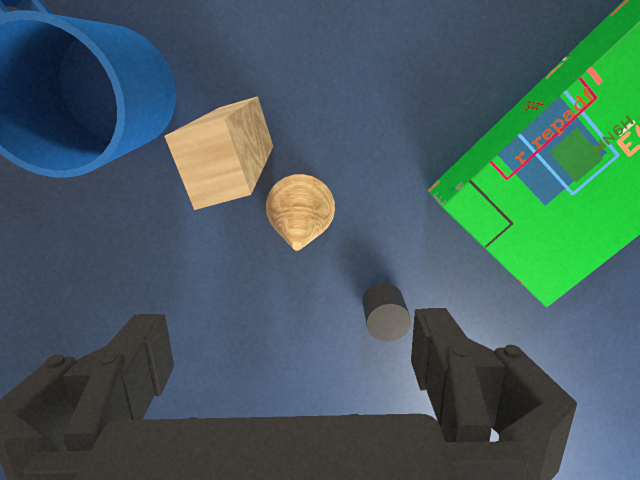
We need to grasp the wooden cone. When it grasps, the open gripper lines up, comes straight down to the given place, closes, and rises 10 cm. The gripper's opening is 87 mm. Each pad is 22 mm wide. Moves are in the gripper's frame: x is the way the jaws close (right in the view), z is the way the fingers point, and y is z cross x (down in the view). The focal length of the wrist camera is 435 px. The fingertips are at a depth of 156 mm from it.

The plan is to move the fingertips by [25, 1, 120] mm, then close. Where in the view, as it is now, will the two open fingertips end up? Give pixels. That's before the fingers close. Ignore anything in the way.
[270, 223] and [411, 220]

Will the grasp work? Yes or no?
Yes

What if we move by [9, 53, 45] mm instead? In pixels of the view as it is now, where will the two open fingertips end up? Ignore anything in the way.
[232, 375] and [405, 371]

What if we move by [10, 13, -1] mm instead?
[203, 370] and [438, 365]
